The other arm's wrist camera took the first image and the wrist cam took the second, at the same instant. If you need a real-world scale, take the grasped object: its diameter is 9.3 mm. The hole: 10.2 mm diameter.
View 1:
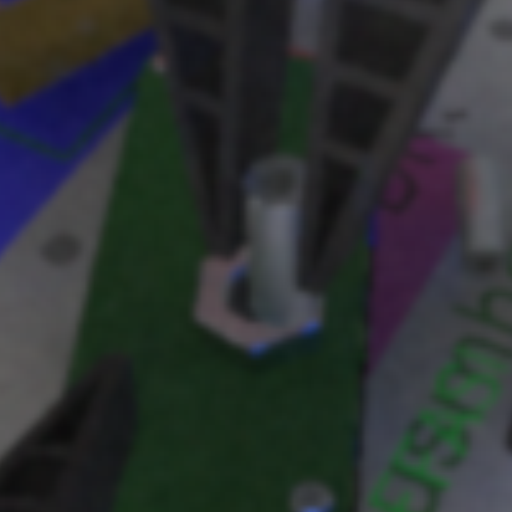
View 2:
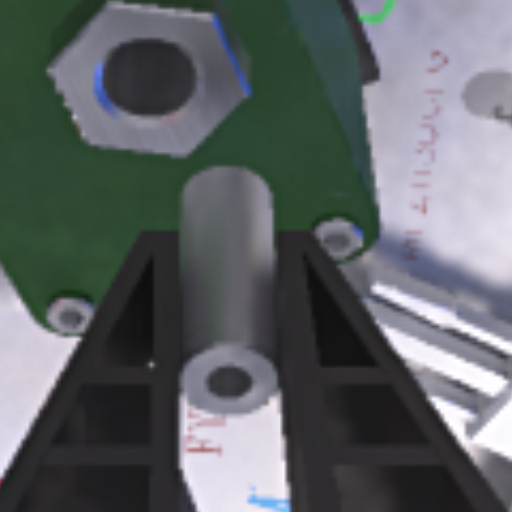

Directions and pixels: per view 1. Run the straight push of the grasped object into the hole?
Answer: Not yet. Move the grasped object 3.5 mm left and 10.1 mm away from the camera. Then slide it straight in.
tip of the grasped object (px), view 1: [284, 302]
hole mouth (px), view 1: [259, 291]
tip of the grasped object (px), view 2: [225, 201]
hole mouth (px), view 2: [149, 83]
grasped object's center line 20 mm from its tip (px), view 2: [228, 342]
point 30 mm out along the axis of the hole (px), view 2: [142, 280]
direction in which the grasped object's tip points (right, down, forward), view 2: [0.01, -0.53, 0.85]
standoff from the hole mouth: 10.5 mm
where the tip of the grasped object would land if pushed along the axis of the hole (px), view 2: [224, 138]
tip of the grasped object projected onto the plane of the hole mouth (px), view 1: [285, 345]
